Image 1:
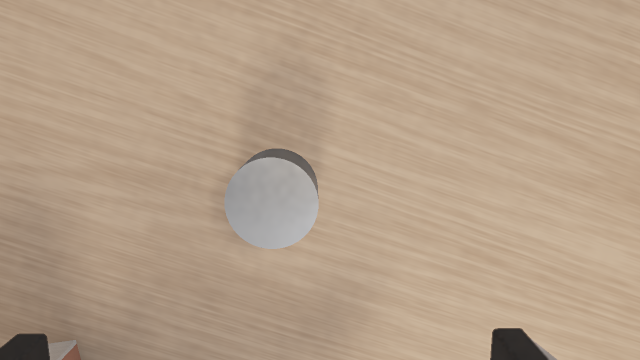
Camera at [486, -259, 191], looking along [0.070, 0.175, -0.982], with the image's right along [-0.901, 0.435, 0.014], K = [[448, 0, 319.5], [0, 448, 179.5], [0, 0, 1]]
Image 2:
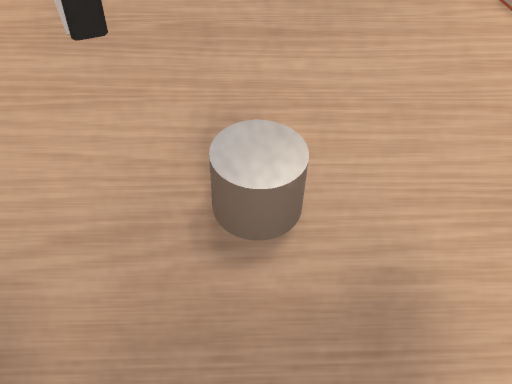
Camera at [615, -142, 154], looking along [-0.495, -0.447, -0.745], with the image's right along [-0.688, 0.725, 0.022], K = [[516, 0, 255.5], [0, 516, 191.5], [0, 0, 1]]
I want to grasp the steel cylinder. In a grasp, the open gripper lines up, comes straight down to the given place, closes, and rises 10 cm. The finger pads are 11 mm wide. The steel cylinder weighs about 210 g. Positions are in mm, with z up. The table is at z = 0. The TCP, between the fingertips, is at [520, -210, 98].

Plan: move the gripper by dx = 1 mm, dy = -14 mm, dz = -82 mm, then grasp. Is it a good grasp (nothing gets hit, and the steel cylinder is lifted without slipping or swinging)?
Yes

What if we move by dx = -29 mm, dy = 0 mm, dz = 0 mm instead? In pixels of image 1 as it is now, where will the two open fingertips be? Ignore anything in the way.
[165, 309] and [610, 304]

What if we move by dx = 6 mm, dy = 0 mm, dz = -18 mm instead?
[69, 331] and [443, 327]
